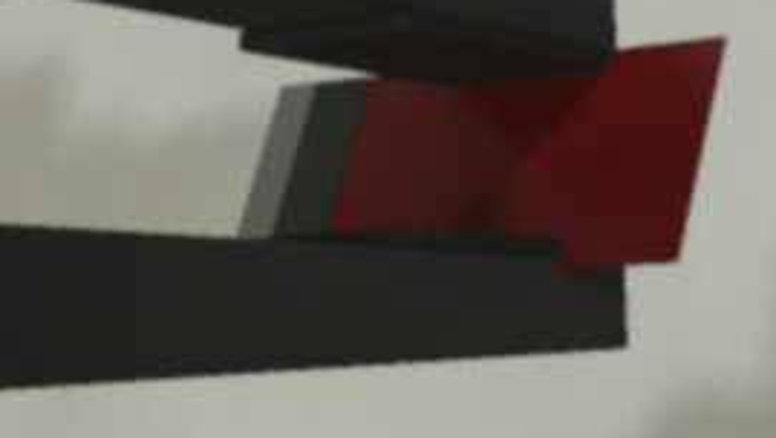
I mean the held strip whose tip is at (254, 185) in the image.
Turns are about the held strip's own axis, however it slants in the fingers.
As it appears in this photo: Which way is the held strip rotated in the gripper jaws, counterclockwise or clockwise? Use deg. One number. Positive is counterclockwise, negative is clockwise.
-18
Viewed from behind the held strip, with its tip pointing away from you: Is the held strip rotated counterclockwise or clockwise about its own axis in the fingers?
Clockwise
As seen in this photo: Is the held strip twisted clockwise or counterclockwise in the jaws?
Clockwise
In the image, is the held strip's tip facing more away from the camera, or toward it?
Away
